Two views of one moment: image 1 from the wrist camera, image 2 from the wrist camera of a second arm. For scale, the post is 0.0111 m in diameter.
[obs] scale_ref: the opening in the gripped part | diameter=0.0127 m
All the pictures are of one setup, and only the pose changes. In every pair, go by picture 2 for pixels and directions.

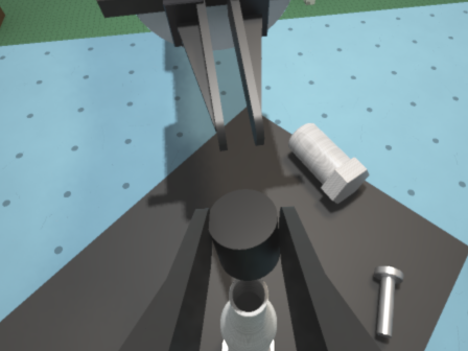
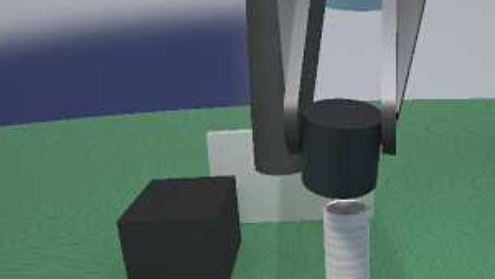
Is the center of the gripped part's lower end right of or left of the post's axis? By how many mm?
left, 1.4 mm

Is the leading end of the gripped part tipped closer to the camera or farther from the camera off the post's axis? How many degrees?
farther, 11 degrees

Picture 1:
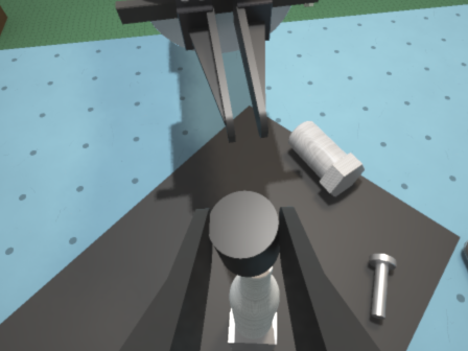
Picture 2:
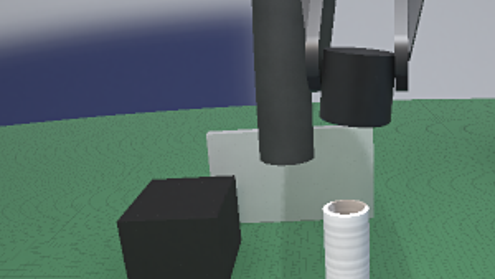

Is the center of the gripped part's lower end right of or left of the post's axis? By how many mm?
right, 2.6 mm

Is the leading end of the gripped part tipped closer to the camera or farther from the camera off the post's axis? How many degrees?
0 degrees
